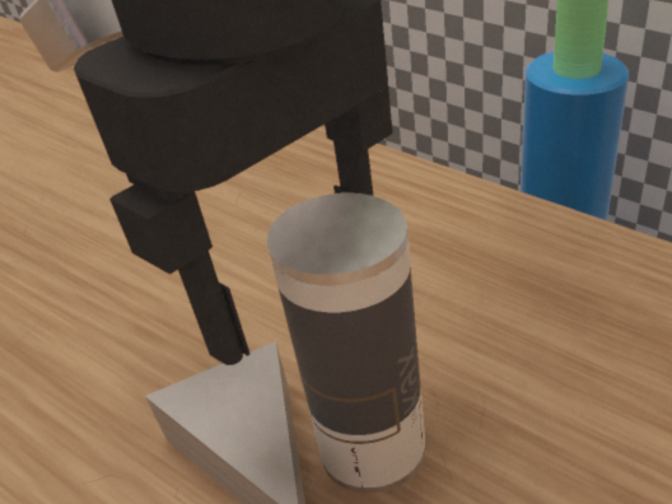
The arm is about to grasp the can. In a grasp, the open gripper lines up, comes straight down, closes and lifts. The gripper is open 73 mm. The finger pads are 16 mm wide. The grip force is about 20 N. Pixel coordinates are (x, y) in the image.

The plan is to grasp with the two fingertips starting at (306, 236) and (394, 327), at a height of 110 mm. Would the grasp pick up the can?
Yes.
